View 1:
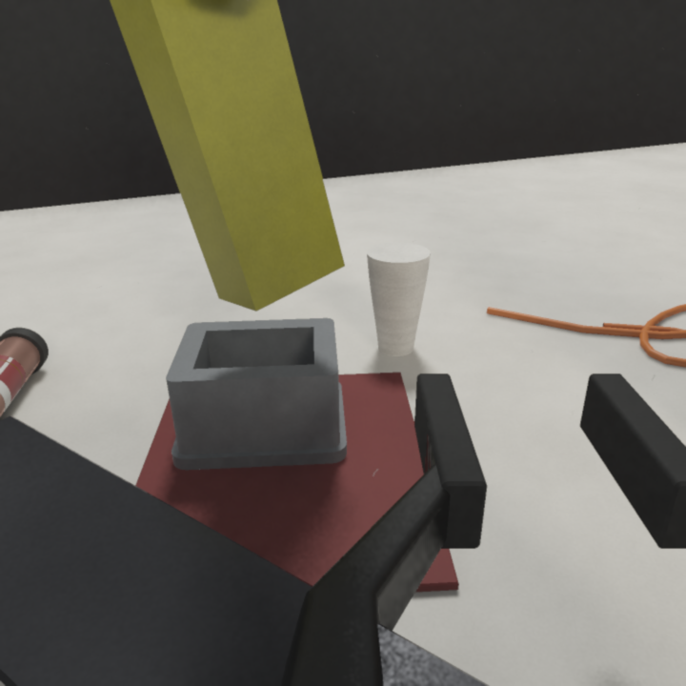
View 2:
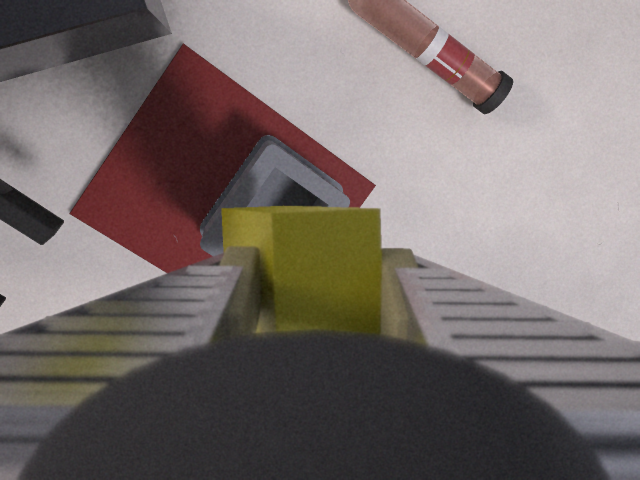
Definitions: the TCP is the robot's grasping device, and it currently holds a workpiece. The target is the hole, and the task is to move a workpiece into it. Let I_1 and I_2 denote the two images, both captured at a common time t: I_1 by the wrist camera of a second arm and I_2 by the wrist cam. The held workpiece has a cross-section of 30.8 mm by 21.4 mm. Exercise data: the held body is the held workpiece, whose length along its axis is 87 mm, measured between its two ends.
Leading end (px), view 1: (281, 282)
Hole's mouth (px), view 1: (257, 346)
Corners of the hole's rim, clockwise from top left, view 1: (206, 330), (313, 326), (314, 364), (192, 369)
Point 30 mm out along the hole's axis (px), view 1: (248, 253)
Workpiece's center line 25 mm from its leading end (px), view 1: (255, 197)
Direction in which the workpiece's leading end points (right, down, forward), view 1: [0.24, 0.87, 0.44]
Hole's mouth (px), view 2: (275, 223)
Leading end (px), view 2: (254, 251)
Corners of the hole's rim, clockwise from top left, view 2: (274, 166), (328, 205), (276, 276), (222, 241)
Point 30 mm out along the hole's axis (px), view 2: (281, 242)
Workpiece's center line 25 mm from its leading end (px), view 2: (268, 258)
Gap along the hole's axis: 22.4 mm
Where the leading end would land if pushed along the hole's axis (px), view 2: (253, 236)
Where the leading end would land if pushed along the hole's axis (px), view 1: (286, 351)
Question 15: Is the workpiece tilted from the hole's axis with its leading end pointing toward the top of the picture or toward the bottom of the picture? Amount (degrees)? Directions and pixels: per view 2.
10° down
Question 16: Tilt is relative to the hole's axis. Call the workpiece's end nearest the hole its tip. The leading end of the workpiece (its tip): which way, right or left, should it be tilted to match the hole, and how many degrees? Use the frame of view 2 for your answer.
Right, 8°
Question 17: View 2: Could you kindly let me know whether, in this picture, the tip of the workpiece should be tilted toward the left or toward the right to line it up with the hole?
The tip should be tilted toward the right.
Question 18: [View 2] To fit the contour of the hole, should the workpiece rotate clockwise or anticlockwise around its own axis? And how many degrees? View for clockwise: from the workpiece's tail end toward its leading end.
36° clockwise
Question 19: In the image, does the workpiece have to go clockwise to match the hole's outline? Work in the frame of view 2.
Yes.
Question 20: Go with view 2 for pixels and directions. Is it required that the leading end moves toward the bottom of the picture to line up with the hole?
No
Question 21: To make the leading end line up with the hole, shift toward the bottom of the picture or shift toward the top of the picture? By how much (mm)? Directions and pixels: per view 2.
4.9 mm up
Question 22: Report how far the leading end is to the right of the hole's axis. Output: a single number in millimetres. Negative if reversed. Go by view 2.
-8.8
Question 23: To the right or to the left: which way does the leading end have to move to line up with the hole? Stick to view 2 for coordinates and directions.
Right
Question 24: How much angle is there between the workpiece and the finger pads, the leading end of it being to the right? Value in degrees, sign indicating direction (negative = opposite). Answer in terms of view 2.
-16
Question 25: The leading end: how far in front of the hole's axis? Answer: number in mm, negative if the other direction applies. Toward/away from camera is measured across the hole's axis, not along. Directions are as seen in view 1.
5.0
